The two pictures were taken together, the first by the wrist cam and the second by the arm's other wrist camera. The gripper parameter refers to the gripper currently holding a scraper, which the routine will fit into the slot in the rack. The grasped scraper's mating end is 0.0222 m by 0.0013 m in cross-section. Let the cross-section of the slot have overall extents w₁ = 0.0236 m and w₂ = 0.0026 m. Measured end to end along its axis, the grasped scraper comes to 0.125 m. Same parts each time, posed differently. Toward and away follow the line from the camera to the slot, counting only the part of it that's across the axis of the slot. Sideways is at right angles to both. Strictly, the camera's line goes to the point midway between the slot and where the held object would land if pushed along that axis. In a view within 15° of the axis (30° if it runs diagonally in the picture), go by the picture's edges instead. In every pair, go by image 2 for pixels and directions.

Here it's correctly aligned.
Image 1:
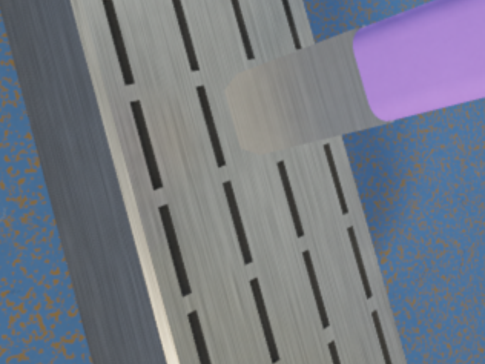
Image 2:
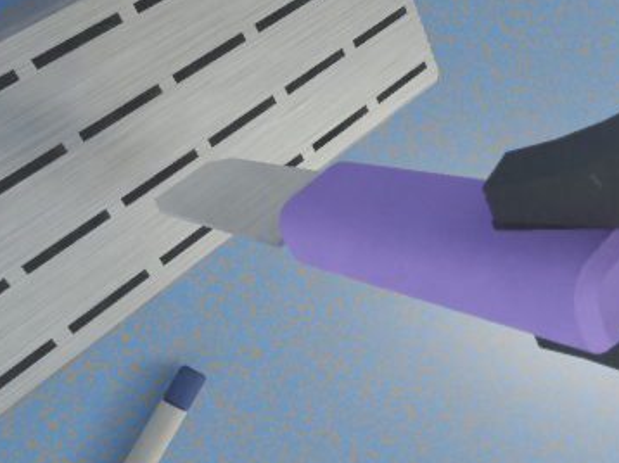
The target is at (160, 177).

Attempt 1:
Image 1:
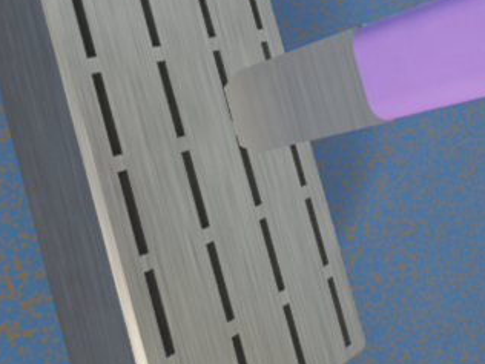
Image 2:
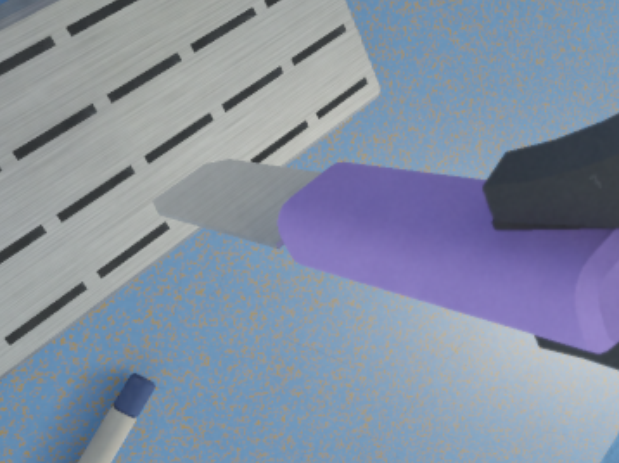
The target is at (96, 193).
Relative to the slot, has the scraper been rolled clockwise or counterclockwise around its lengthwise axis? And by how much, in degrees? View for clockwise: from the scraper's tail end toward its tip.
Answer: 0°

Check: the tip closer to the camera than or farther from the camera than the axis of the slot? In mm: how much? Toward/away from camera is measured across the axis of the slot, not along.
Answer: farther, 7 mm

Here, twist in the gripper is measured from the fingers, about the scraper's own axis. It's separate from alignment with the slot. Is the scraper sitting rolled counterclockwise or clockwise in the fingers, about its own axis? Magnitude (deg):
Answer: 0°
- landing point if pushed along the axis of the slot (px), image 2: (130, 172)
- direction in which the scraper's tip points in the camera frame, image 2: [-0.67, -0.17, 0.72]

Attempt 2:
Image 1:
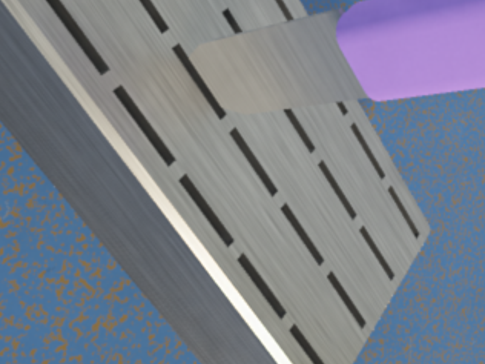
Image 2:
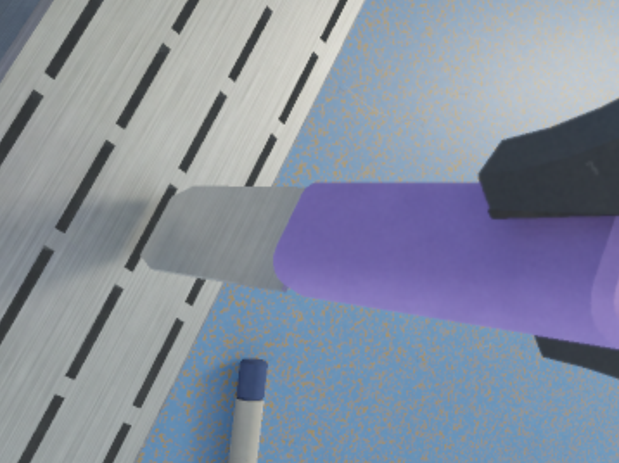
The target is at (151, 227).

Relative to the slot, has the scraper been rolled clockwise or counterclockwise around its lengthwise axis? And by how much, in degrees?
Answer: 0°

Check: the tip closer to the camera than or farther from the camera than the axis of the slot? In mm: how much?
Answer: 0 mm

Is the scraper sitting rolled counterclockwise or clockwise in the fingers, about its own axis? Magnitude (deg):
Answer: counterclockwise, 24°
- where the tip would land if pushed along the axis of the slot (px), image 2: (152, 225)
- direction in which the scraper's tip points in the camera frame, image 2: [-0.71, -0.08, 0.70]

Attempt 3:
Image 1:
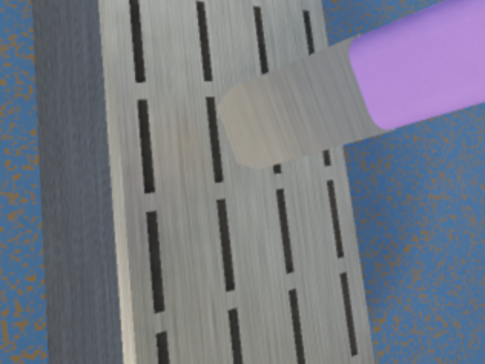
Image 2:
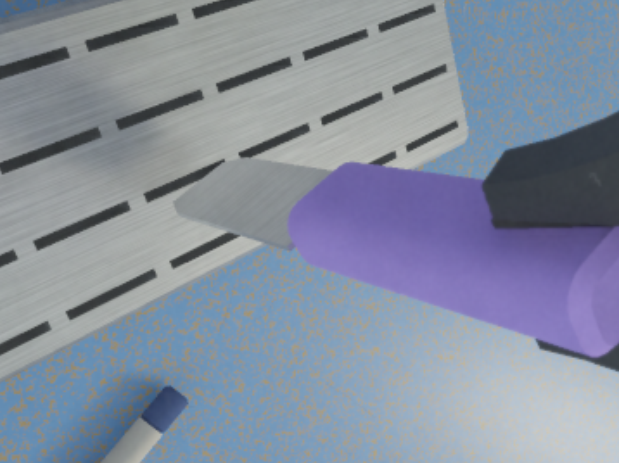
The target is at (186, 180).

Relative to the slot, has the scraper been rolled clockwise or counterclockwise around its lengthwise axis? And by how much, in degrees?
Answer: counterclockwise, 14°

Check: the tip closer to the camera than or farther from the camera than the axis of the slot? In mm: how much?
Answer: 0 mm

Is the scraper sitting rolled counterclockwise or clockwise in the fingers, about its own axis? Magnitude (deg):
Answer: counterclockwise, 4°
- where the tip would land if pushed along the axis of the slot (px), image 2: (186, 180)
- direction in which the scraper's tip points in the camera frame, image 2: [-0.63, -0.18, 0.75]

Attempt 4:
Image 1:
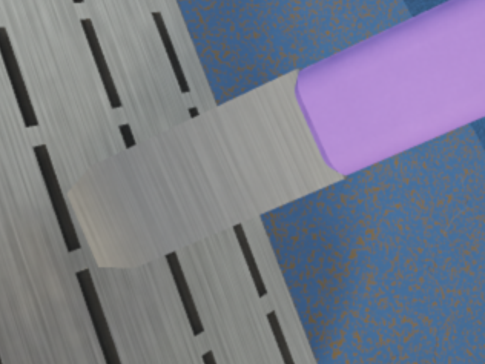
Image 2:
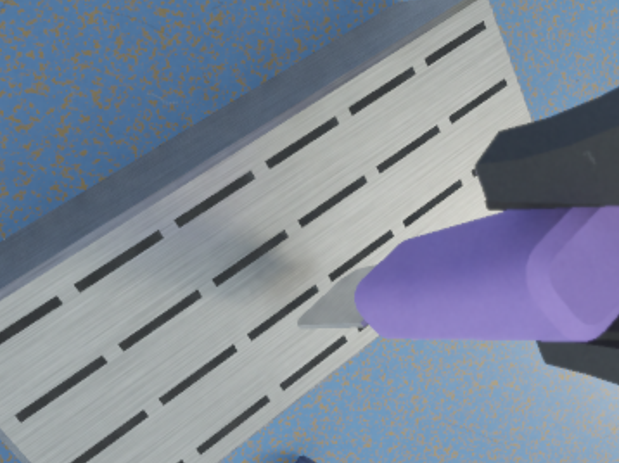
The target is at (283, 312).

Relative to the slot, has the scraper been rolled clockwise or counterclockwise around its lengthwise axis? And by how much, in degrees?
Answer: counterclockwise, 6°

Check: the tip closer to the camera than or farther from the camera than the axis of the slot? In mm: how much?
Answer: farther, 4 mm

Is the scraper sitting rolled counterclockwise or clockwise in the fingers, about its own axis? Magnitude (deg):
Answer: counterclockwise, 6°
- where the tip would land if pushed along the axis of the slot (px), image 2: (310, 294)
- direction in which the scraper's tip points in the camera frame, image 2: [-0.37, 0.09, 0.92]

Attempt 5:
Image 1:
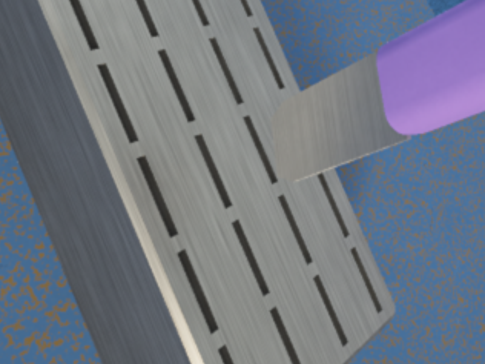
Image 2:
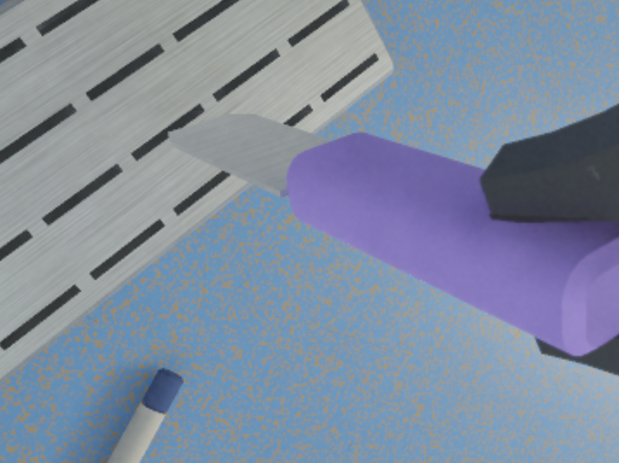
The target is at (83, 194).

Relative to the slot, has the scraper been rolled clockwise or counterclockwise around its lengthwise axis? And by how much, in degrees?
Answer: clockwise, 19°

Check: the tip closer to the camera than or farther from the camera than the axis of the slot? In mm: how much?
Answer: farther, 16 mm

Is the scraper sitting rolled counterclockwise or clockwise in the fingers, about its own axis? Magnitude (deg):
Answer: clockwise, 14°
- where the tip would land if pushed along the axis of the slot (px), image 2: (166, 120)
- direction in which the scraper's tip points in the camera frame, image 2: [-0.62, -0.30, 0.73]
